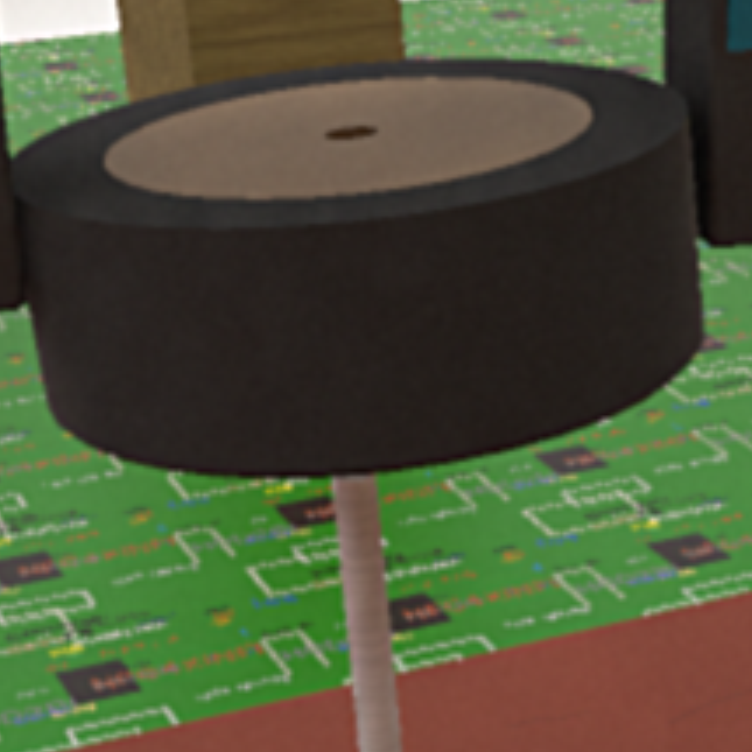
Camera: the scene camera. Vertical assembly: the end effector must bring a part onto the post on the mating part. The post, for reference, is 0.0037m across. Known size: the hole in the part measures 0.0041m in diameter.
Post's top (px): [353, 473]
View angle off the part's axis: 72°
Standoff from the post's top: 11.8 mm
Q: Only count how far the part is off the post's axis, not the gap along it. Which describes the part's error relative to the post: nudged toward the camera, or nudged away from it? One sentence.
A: It's nudged toward the camera.
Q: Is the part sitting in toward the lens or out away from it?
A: in
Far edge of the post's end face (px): [352, 466]
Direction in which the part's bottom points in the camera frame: [0.05, 0.91, 0.42]
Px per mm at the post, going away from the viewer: 4.2
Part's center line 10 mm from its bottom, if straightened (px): [371, 242]
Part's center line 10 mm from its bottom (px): [366, 243]
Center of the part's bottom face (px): [382, 362]
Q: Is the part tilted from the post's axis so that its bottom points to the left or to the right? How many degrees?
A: 2° right
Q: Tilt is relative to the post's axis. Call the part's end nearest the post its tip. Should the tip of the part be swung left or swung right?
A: It should be swung left.
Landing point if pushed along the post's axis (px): [395, 497]
